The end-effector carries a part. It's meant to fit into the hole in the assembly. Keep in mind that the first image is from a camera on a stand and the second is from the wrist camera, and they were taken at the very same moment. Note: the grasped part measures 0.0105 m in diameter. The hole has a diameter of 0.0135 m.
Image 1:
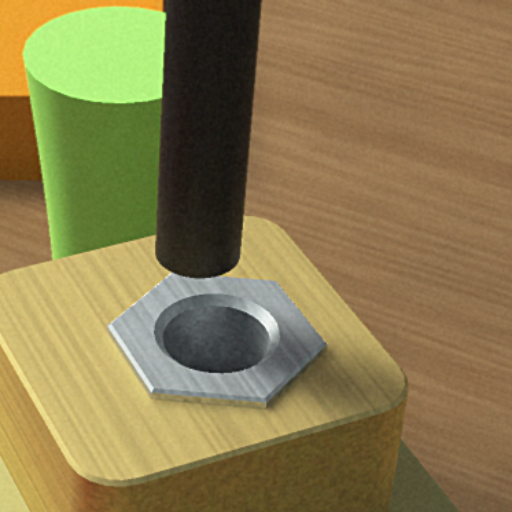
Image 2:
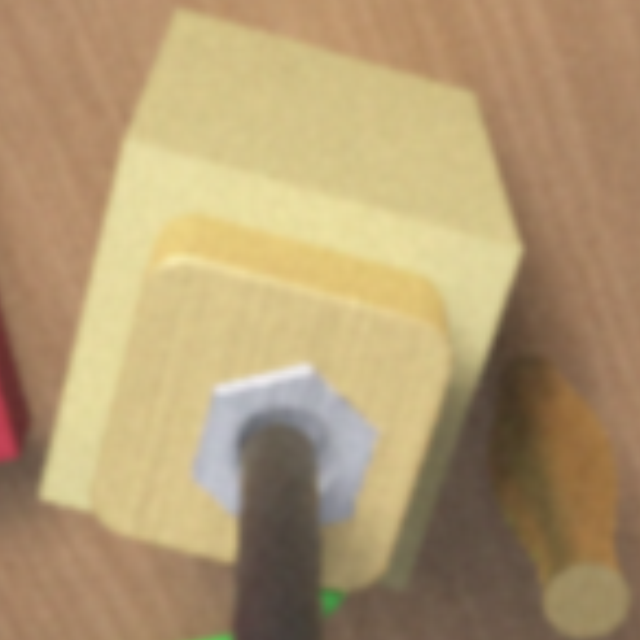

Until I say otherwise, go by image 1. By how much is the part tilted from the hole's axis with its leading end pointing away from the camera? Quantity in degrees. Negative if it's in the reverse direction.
-1
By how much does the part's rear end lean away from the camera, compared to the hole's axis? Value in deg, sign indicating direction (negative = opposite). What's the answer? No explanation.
1
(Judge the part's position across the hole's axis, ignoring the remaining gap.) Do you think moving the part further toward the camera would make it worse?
No
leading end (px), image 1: [197, 252]
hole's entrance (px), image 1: [216, 332]
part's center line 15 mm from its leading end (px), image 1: [204, 148]
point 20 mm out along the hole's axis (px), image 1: [224, 199]
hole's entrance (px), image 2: [284, 456]
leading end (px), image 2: [279, 458]
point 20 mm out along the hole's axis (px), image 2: [280, 514]
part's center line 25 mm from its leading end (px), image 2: [278, 536]
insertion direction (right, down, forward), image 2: [0.00, -0.45, 0.89]
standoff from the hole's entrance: 10.2 mm
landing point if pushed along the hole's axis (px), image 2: [281, 430]
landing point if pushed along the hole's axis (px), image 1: [194, 317]
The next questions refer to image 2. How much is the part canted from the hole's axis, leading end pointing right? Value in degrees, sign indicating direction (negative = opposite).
-1
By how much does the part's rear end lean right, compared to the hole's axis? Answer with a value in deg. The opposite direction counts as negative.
1
